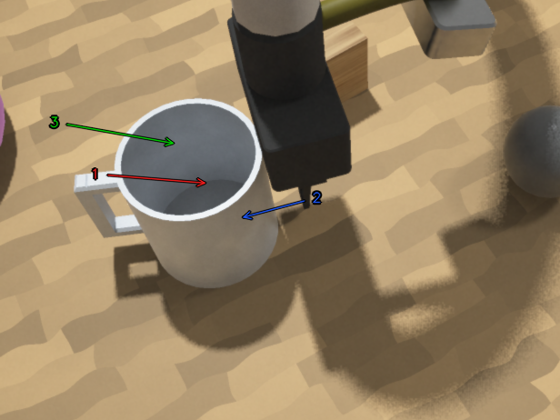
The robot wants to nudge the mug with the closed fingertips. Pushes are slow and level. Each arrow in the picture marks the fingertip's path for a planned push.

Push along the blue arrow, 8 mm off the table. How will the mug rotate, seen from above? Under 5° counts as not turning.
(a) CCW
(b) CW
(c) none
c

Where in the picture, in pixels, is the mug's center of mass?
[196, 203]

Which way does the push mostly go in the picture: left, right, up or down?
left

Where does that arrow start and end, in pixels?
From [304, 200] to [243, 217]
